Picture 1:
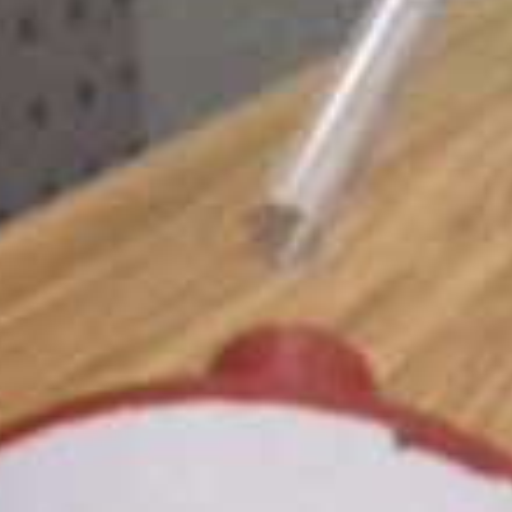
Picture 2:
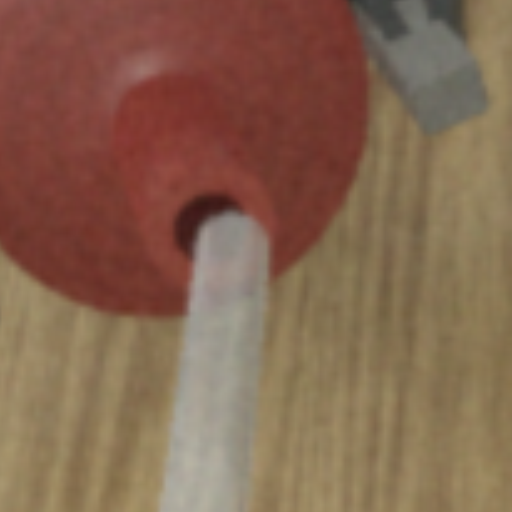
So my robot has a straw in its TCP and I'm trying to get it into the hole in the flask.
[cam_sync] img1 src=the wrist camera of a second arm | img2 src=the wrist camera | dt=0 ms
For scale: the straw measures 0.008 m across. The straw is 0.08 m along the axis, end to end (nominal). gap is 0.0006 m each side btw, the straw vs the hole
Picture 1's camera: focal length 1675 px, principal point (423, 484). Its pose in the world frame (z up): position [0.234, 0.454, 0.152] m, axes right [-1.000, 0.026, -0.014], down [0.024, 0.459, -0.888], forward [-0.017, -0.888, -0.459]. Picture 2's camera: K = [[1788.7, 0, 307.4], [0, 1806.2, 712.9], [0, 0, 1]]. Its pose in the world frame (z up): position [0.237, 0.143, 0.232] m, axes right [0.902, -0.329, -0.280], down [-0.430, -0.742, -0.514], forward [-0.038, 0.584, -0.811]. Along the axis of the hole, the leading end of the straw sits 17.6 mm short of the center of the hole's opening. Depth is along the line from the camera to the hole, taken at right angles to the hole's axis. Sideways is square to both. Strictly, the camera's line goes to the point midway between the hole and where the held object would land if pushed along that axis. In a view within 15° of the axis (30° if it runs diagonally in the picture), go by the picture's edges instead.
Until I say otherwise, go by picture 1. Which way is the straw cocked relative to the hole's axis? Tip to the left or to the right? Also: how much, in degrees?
13° left
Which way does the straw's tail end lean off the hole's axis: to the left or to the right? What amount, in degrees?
13° right
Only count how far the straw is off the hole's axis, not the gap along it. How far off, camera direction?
5.1 mm too close to the camera.
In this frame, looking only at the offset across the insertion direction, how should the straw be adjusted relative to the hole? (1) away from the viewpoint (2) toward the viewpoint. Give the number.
1
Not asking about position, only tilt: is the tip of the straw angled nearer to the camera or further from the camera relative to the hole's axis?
Further
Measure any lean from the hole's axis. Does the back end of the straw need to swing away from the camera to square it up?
Yes
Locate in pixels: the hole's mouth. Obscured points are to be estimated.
(290, 394)
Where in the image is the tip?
(282, 236)
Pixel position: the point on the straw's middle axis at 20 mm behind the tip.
(341, 129)
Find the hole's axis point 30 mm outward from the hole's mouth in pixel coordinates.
(310, 216)
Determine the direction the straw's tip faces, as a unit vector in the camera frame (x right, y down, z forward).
[-0.25, 0.67, -0.70]
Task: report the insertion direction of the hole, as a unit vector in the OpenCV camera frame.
[-0.01, 0.66, -0.75]
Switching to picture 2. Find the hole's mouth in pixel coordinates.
(210, 229)
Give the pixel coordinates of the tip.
(233, 247)
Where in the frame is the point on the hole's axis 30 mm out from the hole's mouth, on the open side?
(260, 345)
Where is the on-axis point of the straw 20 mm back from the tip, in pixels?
(223, 340)
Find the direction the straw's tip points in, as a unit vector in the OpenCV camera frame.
[0.02, -0.67, 0.74]
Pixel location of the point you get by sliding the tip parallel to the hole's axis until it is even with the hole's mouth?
(205, 183)
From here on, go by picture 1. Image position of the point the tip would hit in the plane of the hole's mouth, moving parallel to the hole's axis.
(268, 345)
